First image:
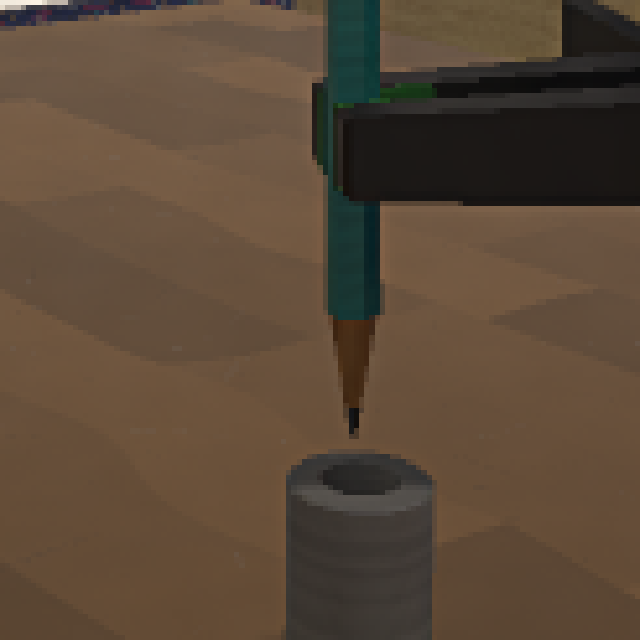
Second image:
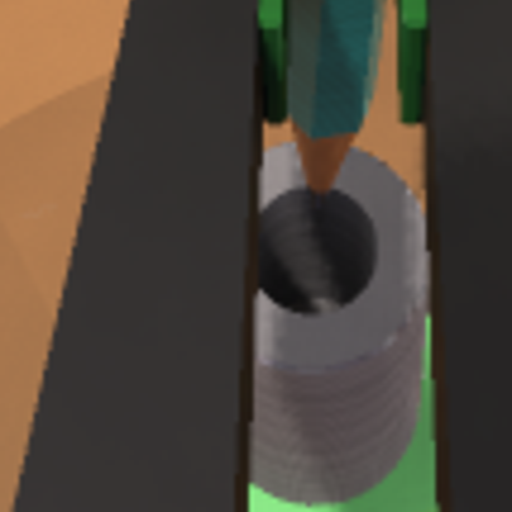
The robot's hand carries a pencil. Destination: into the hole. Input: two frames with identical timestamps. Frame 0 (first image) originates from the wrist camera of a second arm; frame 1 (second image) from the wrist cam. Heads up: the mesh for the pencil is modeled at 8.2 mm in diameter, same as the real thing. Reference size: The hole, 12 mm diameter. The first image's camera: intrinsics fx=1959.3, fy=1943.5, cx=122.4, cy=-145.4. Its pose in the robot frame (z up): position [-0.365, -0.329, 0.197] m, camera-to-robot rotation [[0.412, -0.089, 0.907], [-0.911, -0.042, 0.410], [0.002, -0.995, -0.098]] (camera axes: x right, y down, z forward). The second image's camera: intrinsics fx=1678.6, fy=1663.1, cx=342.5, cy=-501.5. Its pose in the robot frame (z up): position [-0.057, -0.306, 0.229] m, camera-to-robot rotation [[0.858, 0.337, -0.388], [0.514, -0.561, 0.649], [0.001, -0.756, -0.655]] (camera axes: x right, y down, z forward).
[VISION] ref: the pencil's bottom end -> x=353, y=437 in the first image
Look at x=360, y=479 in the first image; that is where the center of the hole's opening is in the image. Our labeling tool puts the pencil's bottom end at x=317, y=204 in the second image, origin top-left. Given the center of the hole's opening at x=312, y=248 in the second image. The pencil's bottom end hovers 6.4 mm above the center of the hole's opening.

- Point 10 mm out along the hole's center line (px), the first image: x=361, y=414
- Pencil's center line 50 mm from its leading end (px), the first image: x=352, y=103
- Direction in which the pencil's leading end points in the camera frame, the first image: [0.01, 1.00, 0.05]
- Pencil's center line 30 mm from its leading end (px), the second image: x=333, y=20
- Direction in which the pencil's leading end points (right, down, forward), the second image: [-0.05, 0.76, 0.65]
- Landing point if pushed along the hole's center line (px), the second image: x=318, y=237
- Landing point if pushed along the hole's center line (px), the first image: x=352, y=478
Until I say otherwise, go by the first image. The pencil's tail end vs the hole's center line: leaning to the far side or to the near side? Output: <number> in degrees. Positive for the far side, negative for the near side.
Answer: 3
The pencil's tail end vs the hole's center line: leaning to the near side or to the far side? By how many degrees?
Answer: Far side, 3°
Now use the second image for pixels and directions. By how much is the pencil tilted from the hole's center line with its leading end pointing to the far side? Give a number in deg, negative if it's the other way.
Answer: 0
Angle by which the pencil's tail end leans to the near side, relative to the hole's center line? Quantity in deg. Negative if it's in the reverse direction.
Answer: 0
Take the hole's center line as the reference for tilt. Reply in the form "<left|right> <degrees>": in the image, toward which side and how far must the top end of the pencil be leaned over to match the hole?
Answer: left 3
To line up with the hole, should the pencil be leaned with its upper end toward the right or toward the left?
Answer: Its upper end should be leaned toward the left.
